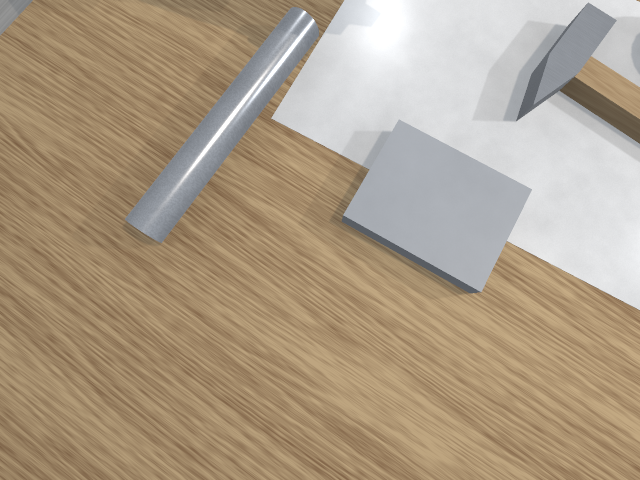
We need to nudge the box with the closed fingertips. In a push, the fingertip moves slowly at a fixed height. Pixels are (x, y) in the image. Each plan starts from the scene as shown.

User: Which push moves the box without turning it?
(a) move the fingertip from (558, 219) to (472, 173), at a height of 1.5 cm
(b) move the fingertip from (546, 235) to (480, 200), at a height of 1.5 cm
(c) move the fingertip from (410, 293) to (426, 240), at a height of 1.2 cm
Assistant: (c)

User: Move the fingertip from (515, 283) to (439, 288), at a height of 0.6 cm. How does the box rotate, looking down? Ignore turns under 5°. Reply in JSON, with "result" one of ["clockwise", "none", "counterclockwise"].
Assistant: {"result": "clockwise"}

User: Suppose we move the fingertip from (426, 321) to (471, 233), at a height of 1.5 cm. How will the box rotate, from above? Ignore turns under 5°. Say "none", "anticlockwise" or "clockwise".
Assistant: anticlockwise

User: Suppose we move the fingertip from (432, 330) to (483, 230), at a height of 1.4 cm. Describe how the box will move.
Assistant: It slides, and turns counterclockwise by about 30° (seen from above).

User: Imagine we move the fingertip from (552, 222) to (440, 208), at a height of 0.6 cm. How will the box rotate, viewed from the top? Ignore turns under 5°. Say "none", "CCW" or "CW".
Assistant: none

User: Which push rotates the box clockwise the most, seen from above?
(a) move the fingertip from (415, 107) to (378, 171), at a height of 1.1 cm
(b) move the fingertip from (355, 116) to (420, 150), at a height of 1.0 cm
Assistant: (b)

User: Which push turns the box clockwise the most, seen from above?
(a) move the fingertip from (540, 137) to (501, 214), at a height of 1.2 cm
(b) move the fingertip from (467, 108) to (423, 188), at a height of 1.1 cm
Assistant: (a)
